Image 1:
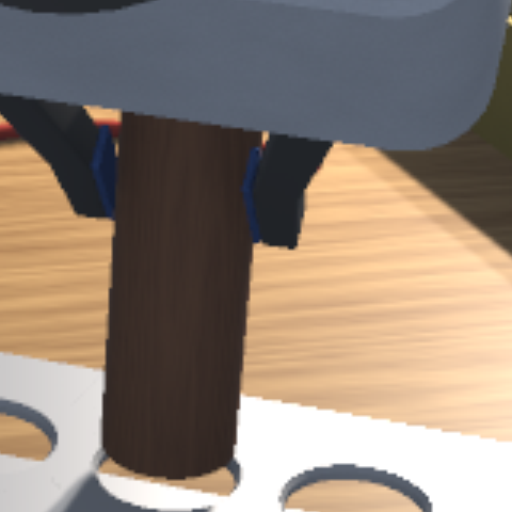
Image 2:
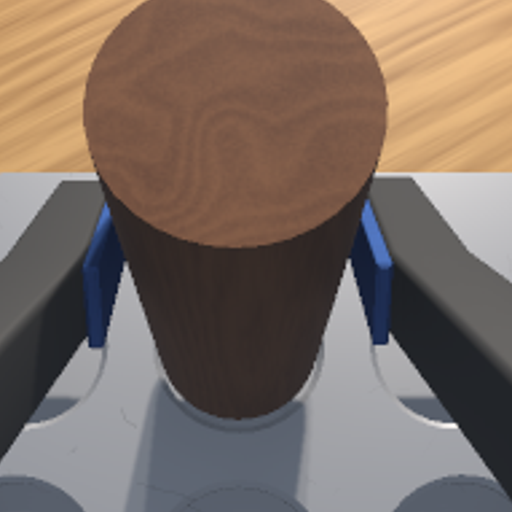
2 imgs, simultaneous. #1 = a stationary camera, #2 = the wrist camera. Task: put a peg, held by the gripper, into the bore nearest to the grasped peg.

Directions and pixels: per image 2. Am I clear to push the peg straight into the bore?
Yes. It's lined up and straight, so guide it straight in.
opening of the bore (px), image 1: [166, 469]
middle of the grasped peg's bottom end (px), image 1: [167, 443]
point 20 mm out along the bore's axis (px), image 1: [172, 392]
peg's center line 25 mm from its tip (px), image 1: [175, 344]
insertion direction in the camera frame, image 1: [0.02, 0.87, 0.50]
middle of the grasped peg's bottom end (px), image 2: [238, 341]
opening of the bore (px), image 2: [238, 348]
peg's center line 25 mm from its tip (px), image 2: [237, 304]
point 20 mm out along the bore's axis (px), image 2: [238, 321]
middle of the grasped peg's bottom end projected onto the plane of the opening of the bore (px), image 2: [238, 350]
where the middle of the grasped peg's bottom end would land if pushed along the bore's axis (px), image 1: [165, 470]
